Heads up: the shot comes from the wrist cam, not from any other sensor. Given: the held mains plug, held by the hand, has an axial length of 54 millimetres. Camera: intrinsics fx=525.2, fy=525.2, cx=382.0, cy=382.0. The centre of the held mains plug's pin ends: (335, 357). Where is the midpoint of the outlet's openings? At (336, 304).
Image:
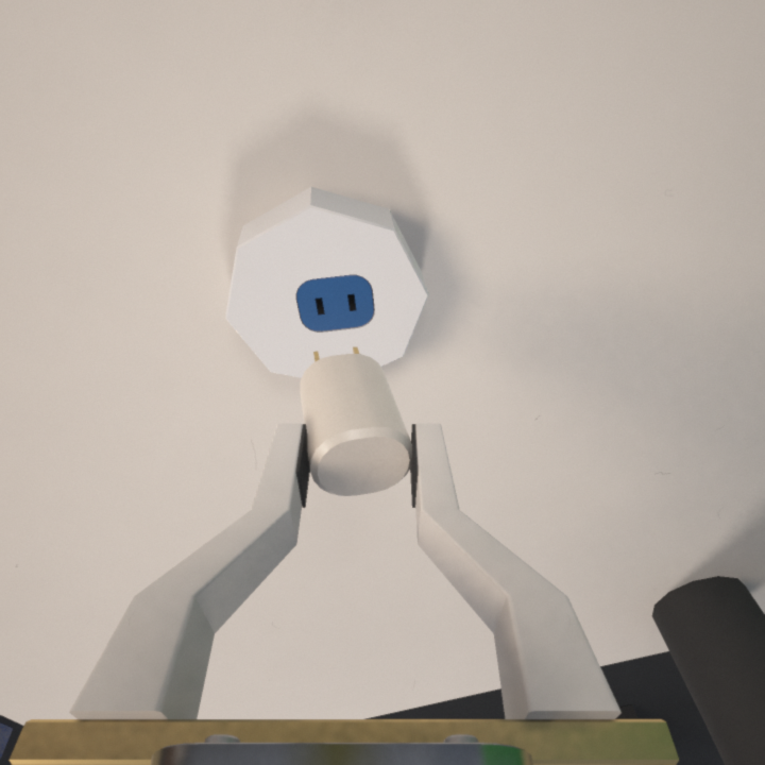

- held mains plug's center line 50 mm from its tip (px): (361, 456)
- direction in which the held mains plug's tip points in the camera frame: [-0.20, -0.53, 0.82]
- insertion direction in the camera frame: [-0.09, -0.62, 0.78]
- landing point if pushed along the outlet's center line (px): (333, 293)
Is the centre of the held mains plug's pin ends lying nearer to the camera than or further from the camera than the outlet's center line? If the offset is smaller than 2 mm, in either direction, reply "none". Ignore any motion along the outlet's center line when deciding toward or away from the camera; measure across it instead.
nearer
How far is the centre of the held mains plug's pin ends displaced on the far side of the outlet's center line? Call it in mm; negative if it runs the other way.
-5.2
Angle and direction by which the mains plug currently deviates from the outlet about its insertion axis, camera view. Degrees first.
4° clockwise
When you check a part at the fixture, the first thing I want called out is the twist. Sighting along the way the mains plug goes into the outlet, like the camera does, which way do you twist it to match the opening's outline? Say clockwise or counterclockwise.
counterclockwise
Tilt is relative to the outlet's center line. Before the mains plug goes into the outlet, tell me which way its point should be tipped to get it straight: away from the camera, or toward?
Toward
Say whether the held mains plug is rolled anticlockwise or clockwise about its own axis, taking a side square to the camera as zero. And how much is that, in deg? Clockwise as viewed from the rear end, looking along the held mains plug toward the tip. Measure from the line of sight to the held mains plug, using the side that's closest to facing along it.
clockwise, 9°
